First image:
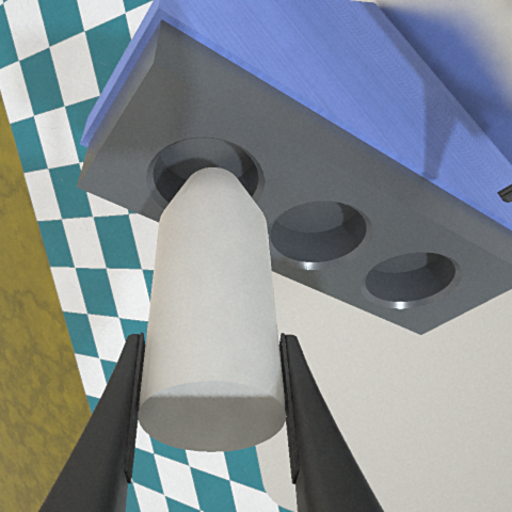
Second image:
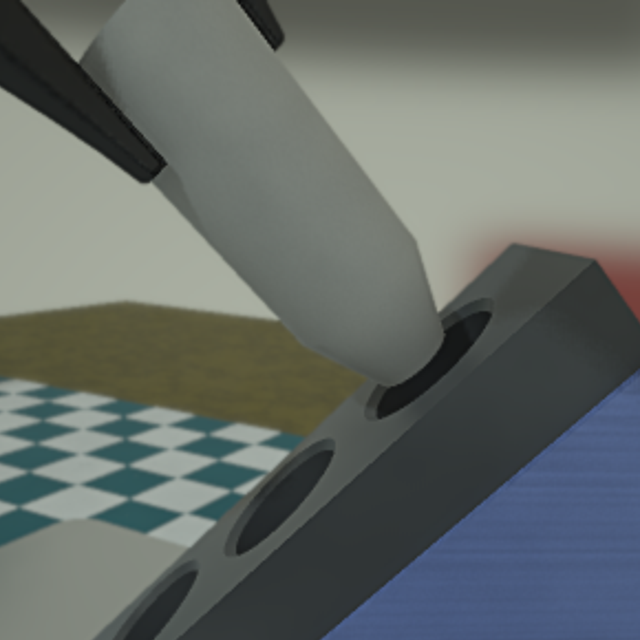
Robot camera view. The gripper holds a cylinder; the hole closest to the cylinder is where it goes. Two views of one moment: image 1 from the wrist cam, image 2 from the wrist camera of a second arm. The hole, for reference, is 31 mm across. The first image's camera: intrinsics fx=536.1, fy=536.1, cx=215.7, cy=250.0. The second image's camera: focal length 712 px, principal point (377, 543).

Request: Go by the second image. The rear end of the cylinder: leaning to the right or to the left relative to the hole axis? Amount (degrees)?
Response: 1 degree right
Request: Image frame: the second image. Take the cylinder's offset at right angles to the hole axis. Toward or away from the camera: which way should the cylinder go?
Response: Away from the camera
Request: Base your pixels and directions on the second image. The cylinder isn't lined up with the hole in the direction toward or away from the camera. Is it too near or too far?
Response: Too near
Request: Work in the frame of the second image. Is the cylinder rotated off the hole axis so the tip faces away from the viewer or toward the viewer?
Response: Away
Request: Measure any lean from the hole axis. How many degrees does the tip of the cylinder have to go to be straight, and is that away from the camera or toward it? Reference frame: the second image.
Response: 6°, toward the camera
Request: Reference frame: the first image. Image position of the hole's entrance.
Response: (205, 183)
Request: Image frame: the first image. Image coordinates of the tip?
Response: (213, 190)
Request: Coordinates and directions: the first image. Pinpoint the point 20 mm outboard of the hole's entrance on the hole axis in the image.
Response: (202, 236)
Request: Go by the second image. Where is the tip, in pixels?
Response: (412, 357)
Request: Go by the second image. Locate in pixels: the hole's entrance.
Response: (426, 359)
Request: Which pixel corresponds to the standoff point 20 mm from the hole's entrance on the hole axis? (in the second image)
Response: (359, 283)
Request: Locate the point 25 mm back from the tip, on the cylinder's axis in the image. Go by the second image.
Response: (329, 259)
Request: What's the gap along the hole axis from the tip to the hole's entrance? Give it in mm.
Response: 2.6 mm
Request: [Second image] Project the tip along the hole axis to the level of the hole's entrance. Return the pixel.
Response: (420, 366)
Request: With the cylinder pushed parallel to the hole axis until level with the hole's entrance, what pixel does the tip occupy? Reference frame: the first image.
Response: (213, 183)
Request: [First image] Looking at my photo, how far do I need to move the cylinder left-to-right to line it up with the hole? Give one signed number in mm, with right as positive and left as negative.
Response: -2.3 mm
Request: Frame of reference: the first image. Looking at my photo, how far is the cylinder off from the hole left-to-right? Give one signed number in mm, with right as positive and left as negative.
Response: +2.3 mm
